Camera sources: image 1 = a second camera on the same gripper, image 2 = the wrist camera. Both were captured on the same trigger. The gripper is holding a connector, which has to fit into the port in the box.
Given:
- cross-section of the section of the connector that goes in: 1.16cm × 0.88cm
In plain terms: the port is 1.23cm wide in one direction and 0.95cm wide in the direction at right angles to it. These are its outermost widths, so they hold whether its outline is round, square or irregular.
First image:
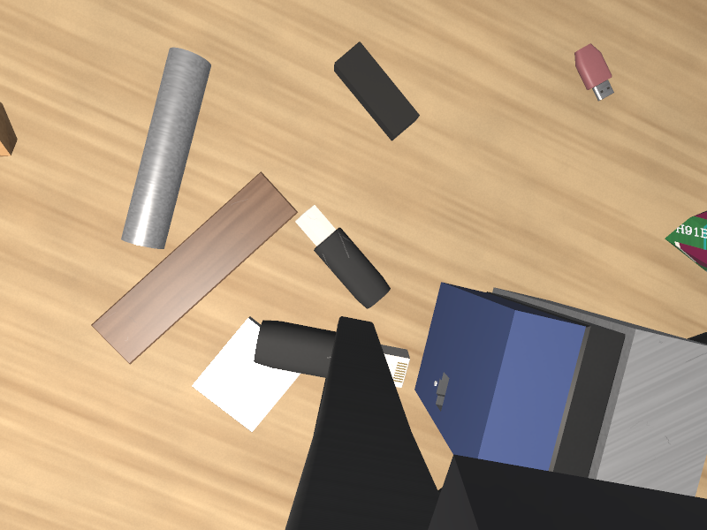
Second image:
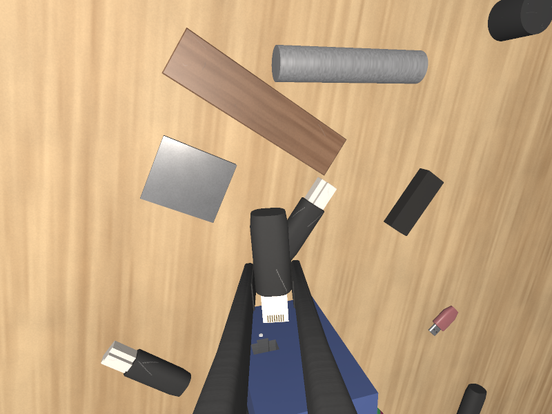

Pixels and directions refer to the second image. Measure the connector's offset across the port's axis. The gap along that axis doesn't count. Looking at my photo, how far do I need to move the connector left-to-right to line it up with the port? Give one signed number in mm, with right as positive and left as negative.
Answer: -5.7 mm
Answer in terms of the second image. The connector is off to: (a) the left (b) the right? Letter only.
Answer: b
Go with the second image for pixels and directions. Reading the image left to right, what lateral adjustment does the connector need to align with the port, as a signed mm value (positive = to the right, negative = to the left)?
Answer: -5.7 mm
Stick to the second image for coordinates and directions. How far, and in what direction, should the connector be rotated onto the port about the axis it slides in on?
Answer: 14 degrees counterclockwise
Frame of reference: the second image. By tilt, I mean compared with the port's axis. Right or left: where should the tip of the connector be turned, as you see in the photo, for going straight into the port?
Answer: left
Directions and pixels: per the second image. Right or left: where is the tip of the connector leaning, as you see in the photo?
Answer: right
